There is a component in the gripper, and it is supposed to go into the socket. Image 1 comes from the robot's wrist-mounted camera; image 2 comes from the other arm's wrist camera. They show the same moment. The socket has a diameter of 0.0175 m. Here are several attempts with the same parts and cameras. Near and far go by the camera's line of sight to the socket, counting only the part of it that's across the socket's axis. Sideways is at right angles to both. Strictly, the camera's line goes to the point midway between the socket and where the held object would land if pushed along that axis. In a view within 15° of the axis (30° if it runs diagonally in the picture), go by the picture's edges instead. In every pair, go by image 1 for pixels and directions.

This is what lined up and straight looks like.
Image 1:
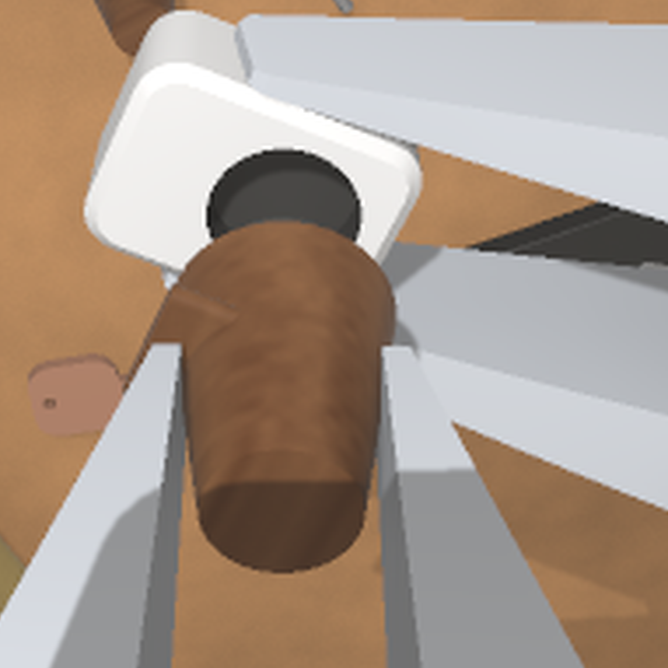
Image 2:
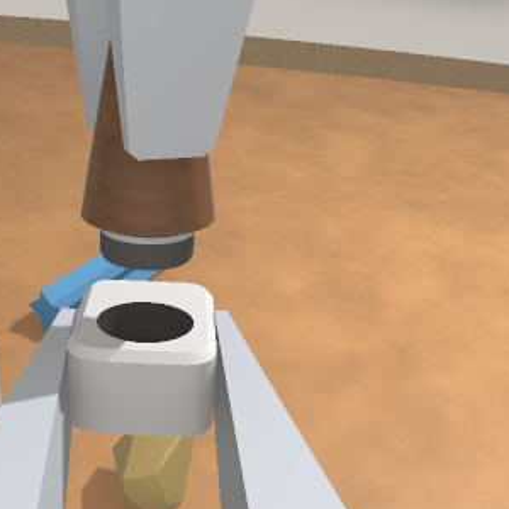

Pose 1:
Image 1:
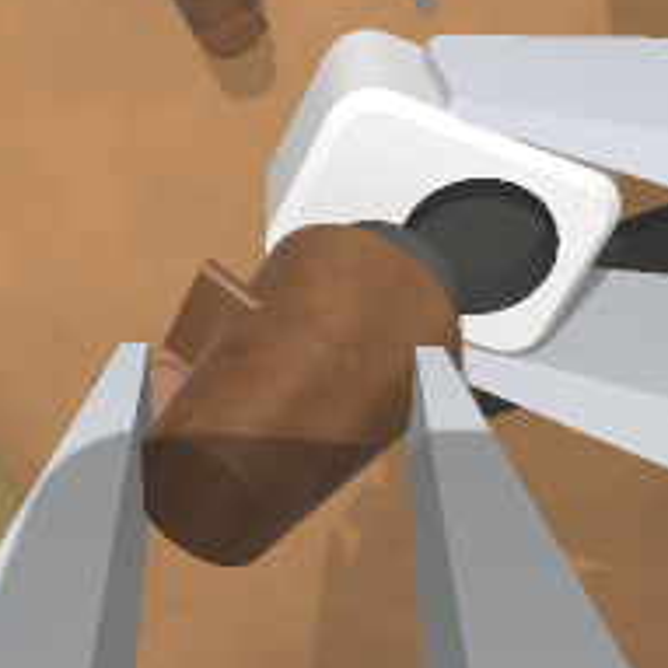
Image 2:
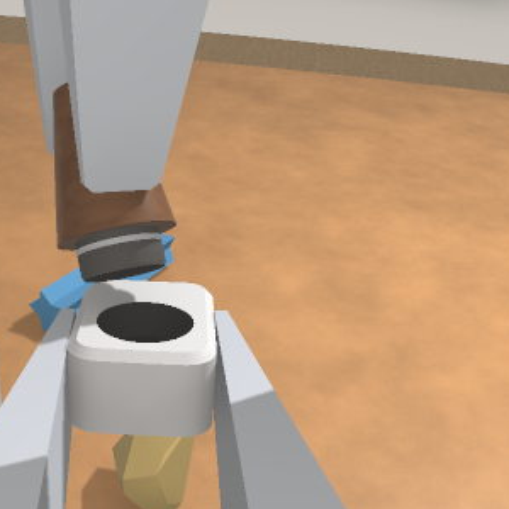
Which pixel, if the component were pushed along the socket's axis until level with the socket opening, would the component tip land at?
(389, 254)

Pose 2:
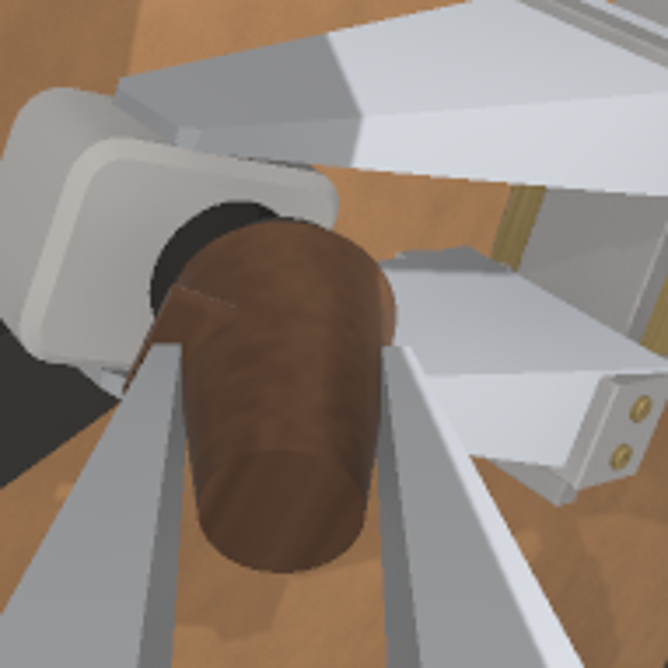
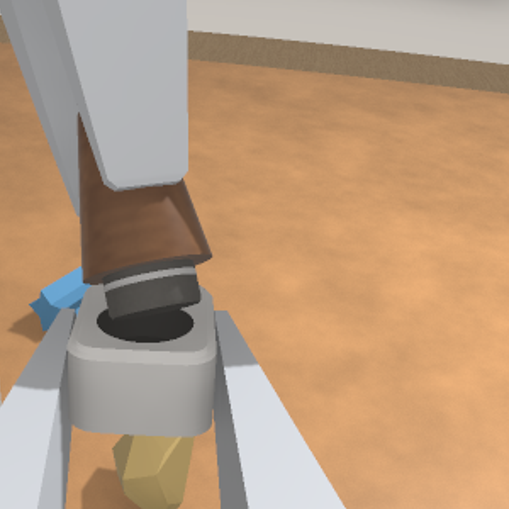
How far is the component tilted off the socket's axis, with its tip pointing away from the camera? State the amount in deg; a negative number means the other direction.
+19.0
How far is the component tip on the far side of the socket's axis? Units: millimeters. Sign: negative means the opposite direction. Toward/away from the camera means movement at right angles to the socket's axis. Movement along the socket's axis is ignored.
+3.0
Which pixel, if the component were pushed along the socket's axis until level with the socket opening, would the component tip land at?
(263, 262)

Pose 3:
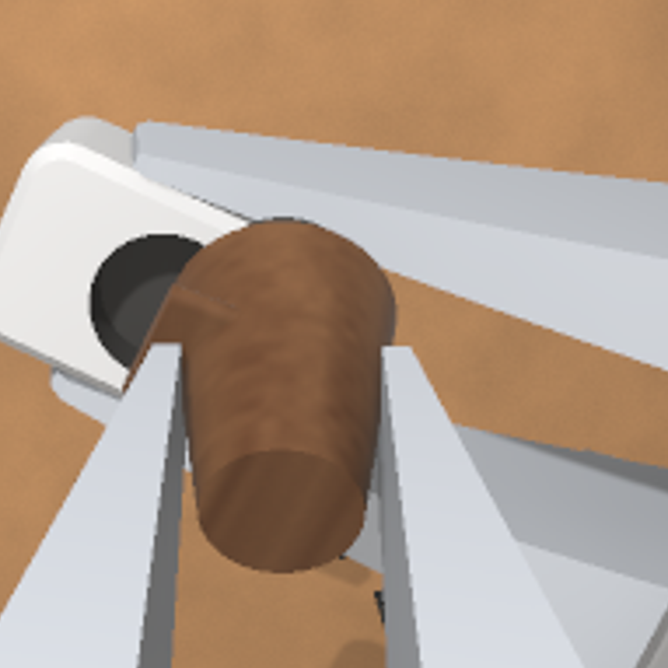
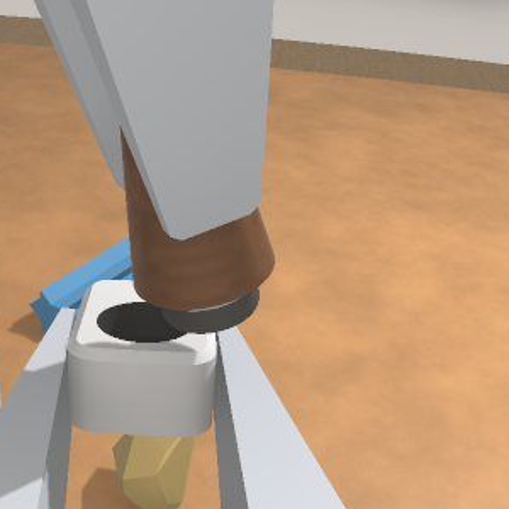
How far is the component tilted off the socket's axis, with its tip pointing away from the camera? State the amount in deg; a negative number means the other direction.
-14.1
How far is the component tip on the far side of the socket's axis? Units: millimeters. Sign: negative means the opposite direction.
-10.2
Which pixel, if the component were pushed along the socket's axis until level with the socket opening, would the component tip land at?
(288, 258)

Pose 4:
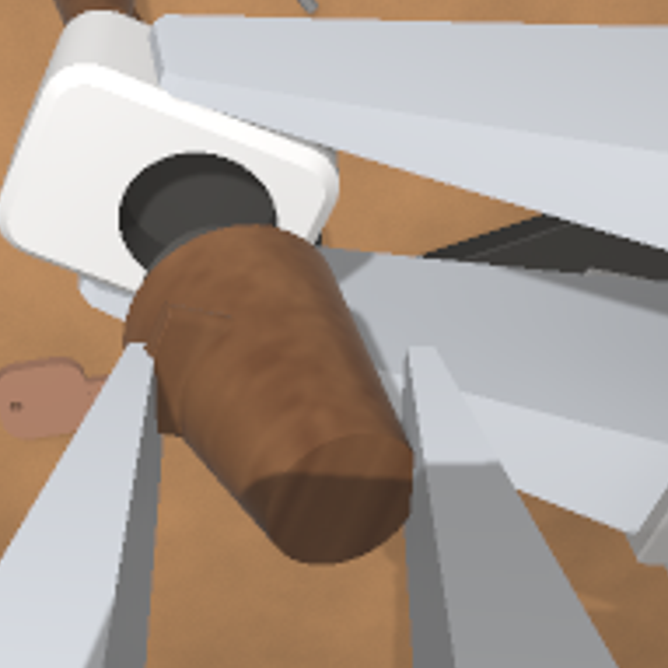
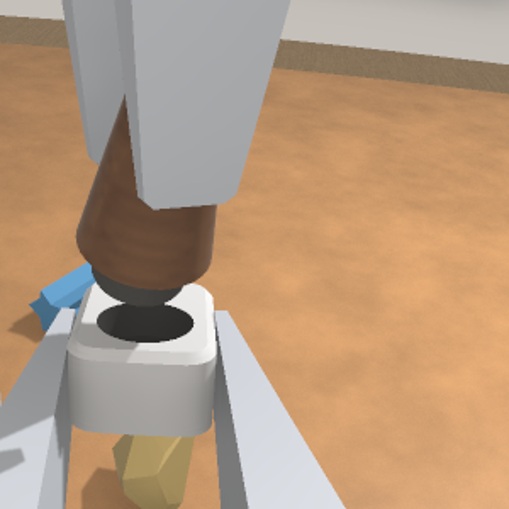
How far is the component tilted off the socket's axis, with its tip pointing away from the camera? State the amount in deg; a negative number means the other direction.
+3.8
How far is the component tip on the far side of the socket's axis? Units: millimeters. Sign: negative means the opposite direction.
+2.1
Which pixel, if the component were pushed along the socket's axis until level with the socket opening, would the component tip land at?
(214, 240)
